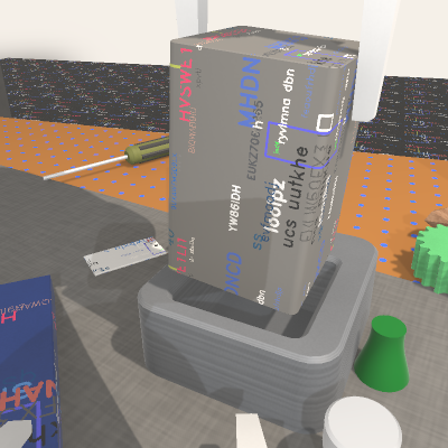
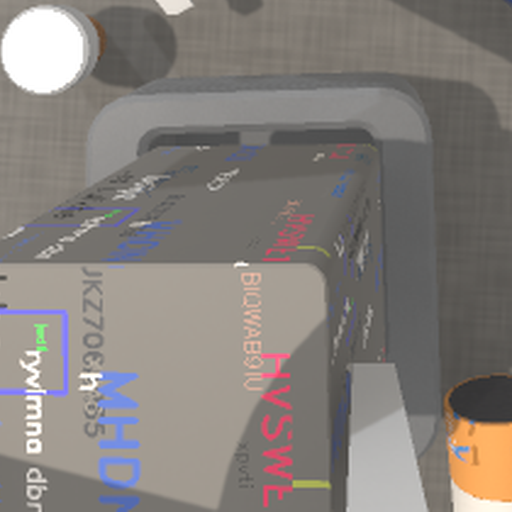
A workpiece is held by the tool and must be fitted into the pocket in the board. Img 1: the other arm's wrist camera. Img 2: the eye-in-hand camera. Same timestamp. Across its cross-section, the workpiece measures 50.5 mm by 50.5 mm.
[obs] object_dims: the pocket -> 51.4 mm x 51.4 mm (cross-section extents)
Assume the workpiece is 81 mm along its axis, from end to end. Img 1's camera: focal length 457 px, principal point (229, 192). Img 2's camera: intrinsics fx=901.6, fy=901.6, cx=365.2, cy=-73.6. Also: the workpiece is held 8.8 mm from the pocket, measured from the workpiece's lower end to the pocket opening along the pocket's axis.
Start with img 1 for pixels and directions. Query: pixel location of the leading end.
(255, 255)
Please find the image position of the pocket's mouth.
(258, 276)
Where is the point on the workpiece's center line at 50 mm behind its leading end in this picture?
(269, 135)
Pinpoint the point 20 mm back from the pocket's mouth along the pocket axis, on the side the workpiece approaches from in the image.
(259, 232)
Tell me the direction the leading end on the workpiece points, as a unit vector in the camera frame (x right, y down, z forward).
[-0.07, 0.89, 0.46]
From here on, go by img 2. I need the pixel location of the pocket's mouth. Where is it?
(262, 248)
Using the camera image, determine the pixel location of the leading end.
(265, 263)
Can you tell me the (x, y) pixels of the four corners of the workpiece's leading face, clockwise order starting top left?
(149, 146), (379, 143), (386, 385), (153, 382)
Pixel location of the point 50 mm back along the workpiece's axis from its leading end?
(200, 363)
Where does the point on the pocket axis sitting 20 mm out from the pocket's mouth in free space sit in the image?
(250, 279)
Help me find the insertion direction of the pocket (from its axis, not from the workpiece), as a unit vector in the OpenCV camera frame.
[0.00, 0.04, 1.00]
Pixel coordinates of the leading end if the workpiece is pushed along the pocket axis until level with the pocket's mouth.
(270, 250)
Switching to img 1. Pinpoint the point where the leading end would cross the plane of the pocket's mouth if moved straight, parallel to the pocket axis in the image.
(255, 274)
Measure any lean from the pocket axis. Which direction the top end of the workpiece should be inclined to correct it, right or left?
It should be inclined to the left.
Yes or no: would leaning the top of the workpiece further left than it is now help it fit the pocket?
yes
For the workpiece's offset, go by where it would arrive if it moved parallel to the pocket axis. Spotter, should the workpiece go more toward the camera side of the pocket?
Yes
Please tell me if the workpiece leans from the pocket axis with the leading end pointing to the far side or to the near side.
far side
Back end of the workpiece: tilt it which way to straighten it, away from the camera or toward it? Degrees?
Away from the camera, 3°
